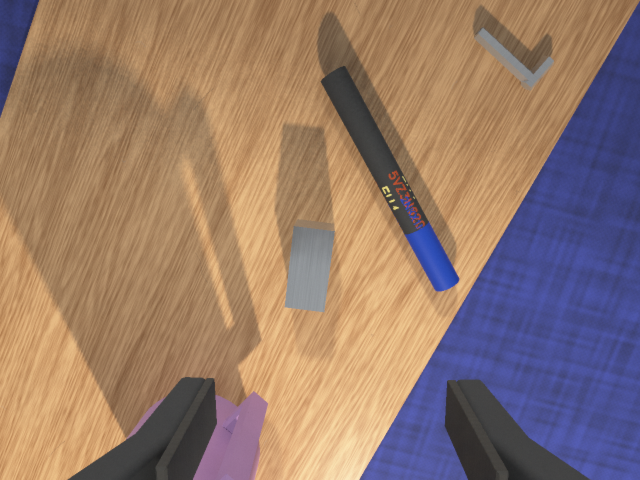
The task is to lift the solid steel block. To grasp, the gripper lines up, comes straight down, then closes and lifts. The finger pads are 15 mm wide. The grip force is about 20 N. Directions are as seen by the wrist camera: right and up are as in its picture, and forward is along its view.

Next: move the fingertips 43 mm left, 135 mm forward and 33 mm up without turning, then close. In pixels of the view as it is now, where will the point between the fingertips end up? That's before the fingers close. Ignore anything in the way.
[255, 262]

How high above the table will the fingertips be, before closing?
7 mm

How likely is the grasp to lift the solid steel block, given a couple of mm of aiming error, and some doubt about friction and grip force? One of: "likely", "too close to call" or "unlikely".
unlikely

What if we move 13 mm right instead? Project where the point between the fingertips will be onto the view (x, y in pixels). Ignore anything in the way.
[376, 401]

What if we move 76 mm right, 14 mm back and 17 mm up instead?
[632, 358]

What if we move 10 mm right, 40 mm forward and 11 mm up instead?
[353, 333]

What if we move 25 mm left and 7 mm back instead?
[238, 411]

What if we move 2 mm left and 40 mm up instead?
[324, 264]

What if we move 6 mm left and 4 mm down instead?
[310, 416]

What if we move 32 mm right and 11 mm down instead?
[442, 440]
